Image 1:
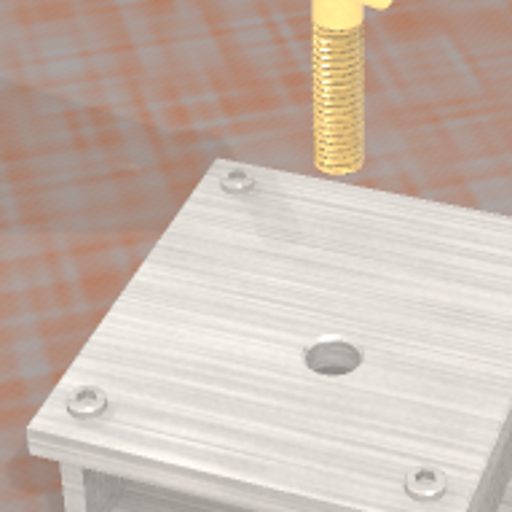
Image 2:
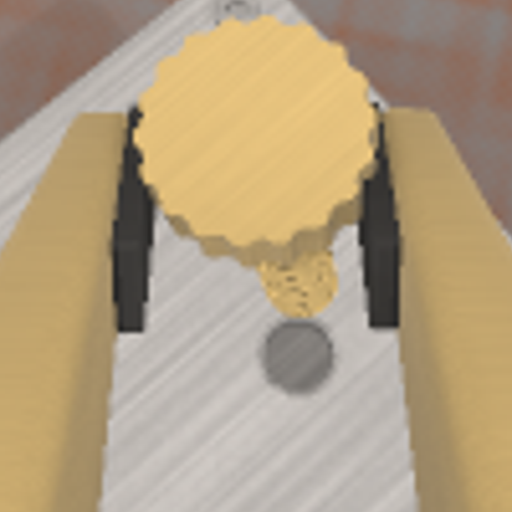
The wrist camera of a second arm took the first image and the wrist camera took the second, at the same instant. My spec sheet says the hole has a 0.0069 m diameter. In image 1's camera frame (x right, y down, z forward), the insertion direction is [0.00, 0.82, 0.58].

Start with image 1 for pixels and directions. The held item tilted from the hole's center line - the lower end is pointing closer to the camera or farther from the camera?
Closer
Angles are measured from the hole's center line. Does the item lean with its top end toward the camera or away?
away
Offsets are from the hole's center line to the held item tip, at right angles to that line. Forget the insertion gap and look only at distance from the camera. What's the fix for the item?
Move it toward the camera.
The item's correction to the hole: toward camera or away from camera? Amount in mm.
Toward camera, 1 mm.
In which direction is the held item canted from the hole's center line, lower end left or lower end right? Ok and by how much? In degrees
0°
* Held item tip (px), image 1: (338, 163)
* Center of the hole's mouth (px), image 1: (333, 354)
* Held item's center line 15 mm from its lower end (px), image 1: (337, 47)
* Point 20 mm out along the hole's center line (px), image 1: (331, 226)
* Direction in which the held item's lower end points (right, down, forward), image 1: [0.00, 0.88, 0.48]
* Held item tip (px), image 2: (300, 282)
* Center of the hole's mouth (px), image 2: (298, 354)
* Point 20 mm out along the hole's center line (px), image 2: (304, 317)
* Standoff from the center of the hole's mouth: 28 mm
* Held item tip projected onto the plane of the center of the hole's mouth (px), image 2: (293, 340)
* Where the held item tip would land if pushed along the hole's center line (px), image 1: (340, 349)
